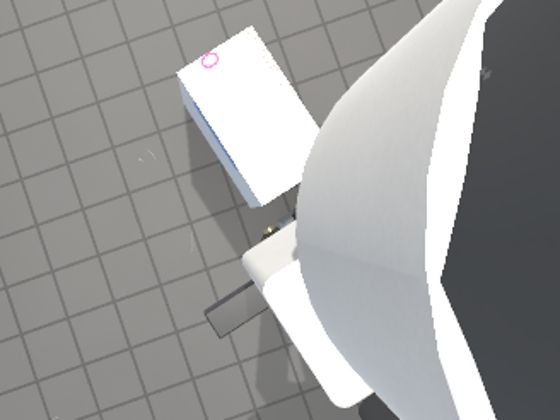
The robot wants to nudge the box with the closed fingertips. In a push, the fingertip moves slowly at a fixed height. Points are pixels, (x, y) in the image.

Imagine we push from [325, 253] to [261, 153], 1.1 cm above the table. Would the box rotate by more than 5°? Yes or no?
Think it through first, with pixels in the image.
In the image, it goes mostly up.
The center of mass is at [251, 127]. Projected to the push's height, it's at [248, 133].
The push's line passes through the center of mass.
Pushing up, through the center of mass, slides it with almost no turn.
Answer: No
